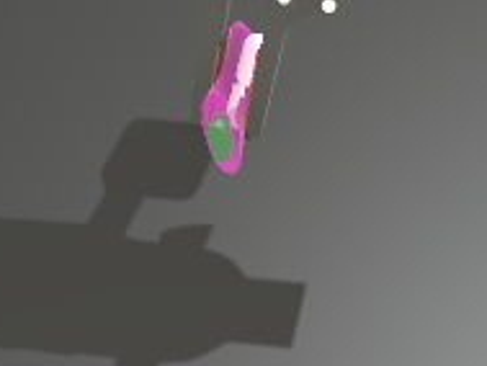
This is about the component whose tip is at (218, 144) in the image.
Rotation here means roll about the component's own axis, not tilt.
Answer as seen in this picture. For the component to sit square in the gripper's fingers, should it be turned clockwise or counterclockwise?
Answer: clockwise
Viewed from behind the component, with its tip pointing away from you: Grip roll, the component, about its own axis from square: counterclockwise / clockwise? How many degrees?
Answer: 19° clockwise
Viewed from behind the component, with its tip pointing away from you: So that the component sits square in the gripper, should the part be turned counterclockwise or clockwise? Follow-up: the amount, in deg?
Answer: 19° counterclockwise
